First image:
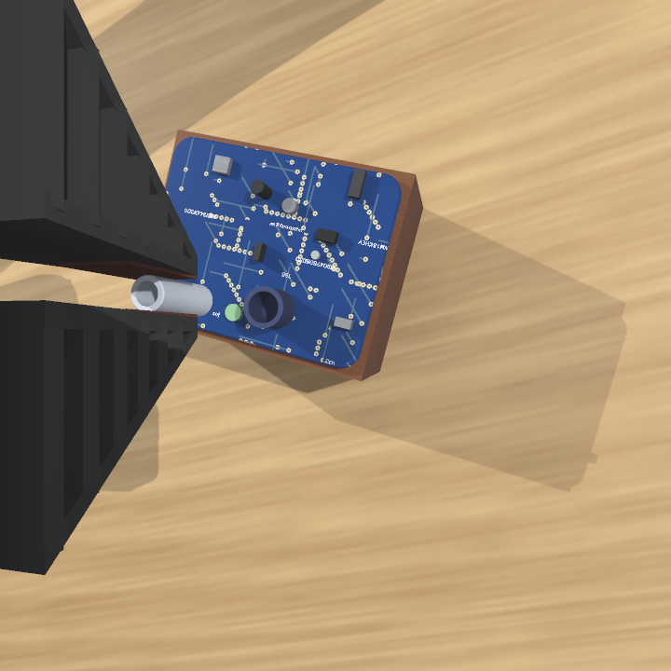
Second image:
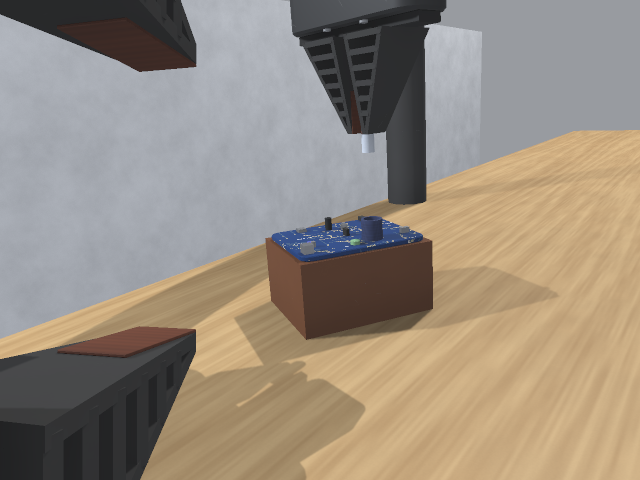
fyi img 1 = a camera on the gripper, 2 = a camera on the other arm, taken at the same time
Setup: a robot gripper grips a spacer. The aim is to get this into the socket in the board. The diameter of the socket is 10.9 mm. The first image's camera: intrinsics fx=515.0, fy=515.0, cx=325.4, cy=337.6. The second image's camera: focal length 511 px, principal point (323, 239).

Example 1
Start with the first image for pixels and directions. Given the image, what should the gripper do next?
It's lined up and straight, so guide it straight in.
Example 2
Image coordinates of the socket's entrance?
(263, 307)
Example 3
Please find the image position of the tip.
(198, 300)
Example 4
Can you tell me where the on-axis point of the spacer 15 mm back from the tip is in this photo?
(166, 296)
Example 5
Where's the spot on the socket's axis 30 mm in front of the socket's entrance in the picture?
(225, 301)
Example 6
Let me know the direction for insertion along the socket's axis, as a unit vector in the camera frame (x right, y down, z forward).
[0.24, -0.01, 0.97]
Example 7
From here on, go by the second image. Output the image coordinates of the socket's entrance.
(371, 218)
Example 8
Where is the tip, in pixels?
(368, 152)
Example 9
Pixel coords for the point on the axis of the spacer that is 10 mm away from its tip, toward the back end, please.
(367, 136)
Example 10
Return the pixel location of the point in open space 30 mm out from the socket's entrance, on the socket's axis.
(369, 174)
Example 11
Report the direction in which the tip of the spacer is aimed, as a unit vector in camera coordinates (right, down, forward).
[0.07, 0.96, 0.27]
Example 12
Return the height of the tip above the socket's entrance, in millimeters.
44.4
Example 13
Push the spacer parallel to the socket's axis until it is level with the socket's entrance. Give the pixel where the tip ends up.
(371, 218)
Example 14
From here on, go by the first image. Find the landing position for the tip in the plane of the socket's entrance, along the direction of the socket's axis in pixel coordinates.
(260, 308)
